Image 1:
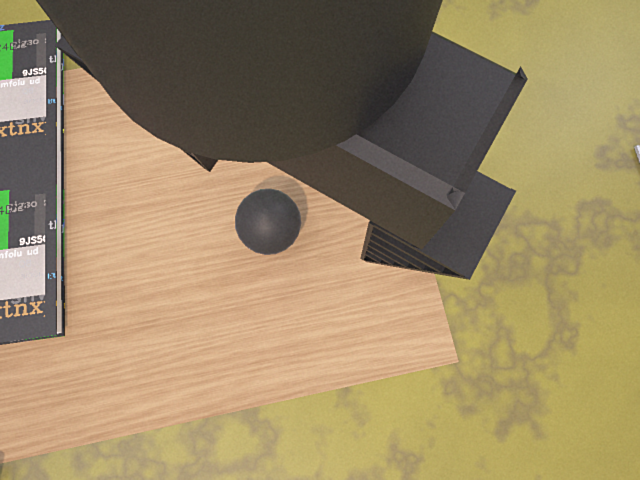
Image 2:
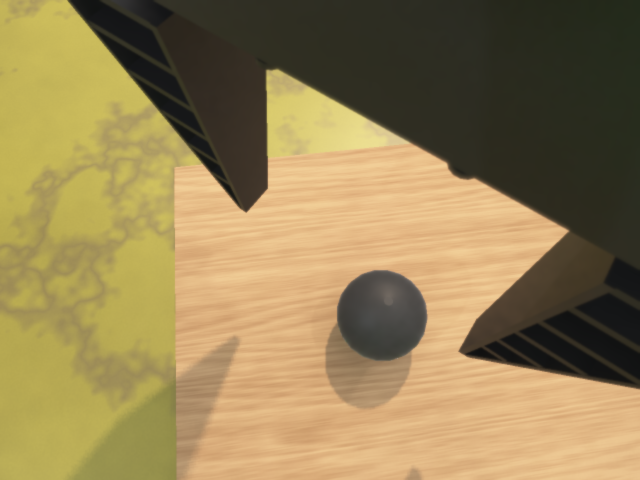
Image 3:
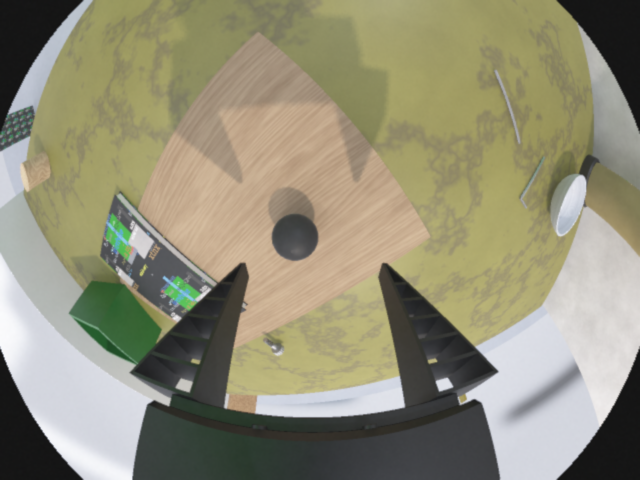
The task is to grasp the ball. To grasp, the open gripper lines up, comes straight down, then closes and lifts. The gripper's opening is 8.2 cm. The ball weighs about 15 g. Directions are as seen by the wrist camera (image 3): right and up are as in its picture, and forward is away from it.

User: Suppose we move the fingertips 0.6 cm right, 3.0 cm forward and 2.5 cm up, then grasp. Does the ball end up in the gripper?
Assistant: Yes

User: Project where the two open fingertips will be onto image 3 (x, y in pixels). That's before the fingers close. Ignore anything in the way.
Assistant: (267, 231) and (376, 231)
